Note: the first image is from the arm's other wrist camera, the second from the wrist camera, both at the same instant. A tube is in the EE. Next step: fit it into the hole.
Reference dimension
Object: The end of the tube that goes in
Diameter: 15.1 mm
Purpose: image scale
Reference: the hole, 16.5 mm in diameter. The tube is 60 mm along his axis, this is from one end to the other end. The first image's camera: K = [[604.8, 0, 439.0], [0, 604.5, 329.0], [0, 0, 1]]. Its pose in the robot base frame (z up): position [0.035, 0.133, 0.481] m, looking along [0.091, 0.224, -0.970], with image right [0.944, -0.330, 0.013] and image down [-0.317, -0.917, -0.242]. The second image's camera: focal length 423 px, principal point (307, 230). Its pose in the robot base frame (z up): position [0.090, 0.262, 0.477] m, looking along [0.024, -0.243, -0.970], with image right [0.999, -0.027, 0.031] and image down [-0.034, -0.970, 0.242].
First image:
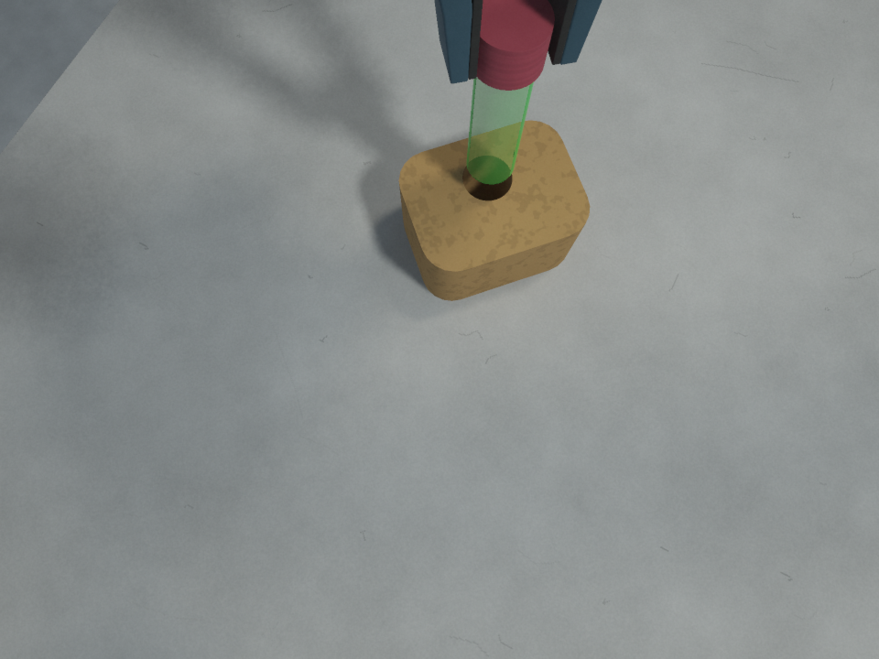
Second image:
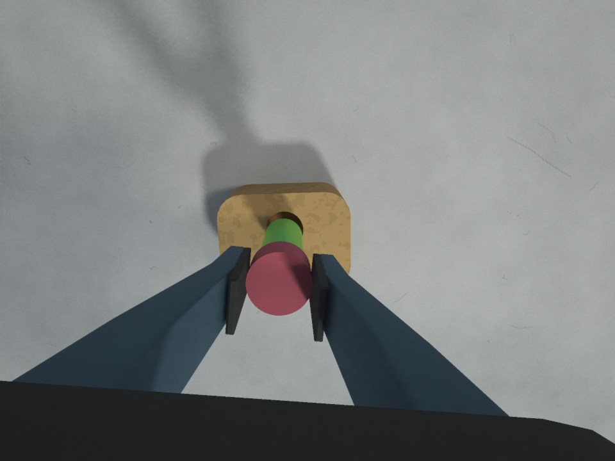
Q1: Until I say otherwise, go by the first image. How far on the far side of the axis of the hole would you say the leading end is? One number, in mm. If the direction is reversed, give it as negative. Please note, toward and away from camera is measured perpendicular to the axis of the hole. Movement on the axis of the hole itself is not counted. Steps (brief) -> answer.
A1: The first image: leading end at (490, 164), hole at (487, 177)
The second image: leading end at (283, 236), hole at (284, 230)
Let g be the gap along the axis, d the offset away from the first image's camera, and s the offset to the right in the first image
s ≈ 0.1 mm
In the first image it looks 4.2 mm out along the axis: 0.48 g + 0.88 d = 4.2
In the second image it looks 2.5 mm out along the axis: 0.24 g - 0.9 d + 0.37 s = 2.5
Solving: g = 9.2 mm, d = -0.3 mm
So: -0.3
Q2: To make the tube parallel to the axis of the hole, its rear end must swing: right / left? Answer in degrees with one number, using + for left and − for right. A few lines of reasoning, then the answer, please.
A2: Leading end at (490, 164)
50 mm back along its center line: (508, 50)
If it were straight, that would be at (510, 56)
The difference has a component of 3.2 px left
At about 4.25 px/mm, that's 3.2 / 4.25 = 0.8 mm
Its rear end leans asin(0.8 / 50) = 1° that way, so its leading end points right
So: -1
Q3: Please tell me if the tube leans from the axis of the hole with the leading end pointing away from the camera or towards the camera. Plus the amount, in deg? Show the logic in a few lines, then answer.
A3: Leading end at (490, 164)
50 mm back along its center line: (508, 50)
If it were straight, that would be at (510, 56)
The difference has a component of 6.4 px away from the camera
At about 3.64 px/mm, that's 6.4 / 3.64 = 1.8 mm
Its rear end leans asin(1.8 / 50) = 2° that way, so its leading end points towards the camera
So: towards, 2°
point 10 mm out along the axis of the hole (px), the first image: (490, 162)
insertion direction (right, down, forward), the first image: [-0.01, 0.24, 0.97]
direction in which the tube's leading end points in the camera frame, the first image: [0.00, 0.28, 0.96]
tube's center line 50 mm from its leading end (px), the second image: (280, 273)
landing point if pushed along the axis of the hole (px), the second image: (284, 230)
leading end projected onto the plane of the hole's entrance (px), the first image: (487, 178)
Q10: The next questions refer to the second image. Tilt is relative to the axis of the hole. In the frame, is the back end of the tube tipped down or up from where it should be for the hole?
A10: up
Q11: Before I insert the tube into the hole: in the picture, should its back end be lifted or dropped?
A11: Dropped
